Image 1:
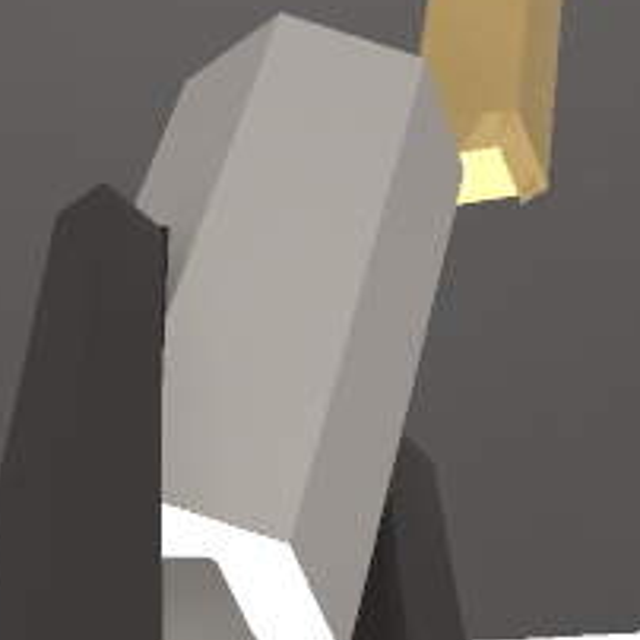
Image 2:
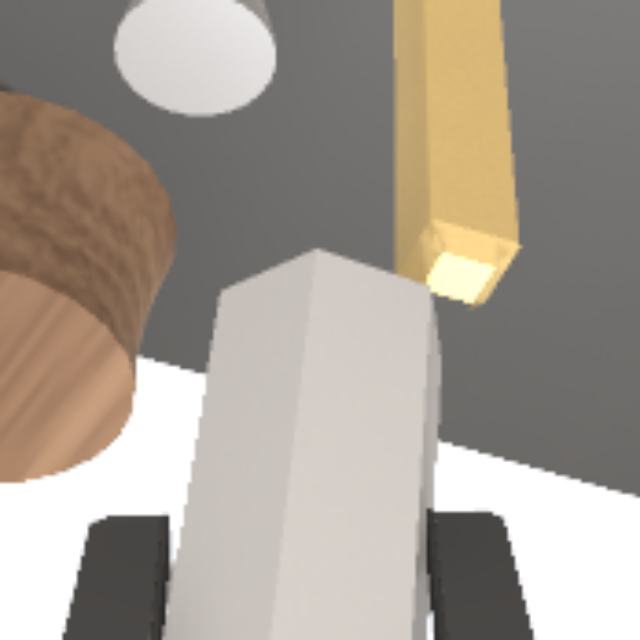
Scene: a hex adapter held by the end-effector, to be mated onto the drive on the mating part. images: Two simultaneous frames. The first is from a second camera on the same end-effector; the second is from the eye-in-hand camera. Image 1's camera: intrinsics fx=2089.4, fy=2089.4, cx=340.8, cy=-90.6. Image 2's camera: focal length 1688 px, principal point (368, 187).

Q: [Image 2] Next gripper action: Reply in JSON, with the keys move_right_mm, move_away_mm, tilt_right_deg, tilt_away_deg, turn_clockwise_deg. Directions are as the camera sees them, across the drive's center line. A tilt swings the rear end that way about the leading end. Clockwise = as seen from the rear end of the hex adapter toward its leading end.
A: {"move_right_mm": 12.2, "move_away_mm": -5.6, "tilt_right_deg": 4, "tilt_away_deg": -3, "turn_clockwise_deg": -3}
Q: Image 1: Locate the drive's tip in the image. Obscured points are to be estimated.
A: (475, 176)
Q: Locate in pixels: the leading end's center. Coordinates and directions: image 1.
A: (325, 123)
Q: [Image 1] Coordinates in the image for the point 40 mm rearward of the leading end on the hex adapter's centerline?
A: (192, 531)
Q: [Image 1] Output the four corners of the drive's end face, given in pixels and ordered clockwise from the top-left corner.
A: (416, 150), (507, 134), (535, 202), (445, 215)
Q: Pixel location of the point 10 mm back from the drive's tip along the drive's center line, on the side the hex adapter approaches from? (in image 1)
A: (465, 266)
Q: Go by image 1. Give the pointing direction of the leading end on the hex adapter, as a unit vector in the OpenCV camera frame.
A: [0.21, -0.59, 0.78]
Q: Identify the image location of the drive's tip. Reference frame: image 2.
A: (457, 278)
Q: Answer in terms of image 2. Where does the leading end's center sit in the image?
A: (333, 325)
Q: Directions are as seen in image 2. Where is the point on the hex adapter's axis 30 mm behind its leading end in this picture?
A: (304, 595)
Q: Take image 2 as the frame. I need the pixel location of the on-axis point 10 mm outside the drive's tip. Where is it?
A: (461, 356)
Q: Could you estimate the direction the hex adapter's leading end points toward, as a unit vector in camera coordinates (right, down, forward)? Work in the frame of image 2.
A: [0.07, -0.73, 0.68]
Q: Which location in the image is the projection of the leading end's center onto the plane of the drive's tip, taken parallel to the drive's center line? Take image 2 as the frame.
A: (333, 317)
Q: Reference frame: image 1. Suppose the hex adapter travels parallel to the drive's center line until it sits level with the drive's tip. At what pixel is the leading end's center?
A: (327, 114)
